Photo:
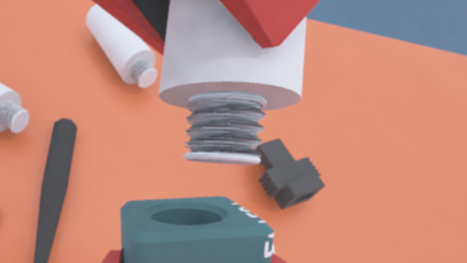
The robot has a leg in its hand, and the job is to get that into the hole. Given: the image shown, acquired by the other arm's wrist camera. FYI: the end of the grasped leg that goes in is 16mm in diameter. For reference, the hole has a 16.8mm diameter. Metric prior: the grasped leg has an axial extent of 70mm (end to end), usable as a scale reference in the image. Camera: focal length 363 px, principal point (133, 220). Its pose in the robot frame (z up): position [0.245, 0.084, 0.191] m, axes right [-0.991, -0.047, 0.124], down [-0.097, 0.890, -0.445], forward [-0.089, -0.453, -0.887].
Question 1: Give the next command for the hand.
Swing the leg's tail end 3° left and 11° closer to the camera, pivoting on its tip. Move the leg 7.1 mm left and 6.2 mm farther from the camera. Then push it straight in.
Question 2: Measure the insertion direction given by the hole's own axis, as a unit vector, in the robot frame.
[-0.14, 0.71, -0.69]
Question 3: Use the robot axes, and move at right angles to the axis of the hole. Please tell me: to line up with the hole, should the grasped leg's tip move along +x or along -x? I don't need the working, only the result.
+x
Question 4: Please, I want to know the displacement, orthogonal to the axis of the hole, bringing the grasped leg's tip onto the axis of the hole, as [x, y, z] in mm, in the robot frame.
[5.4, -4.8, -6.1]
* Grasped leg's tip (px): (220, 161)
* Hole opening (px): (185, 212)
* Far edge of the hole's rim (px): (187, 203)
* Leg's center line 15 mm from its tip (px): (227, 86)
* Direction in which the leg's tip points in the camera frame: [-0.07, 0.99, 0.12]
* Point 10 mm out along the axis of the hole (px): (186, 170)
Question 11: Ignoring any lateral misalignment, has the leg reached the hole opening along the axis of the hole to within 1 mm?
No
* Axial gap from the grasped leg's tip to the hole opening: 12.8 mm
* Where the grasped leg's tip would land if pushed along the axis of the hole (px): (217, 221)
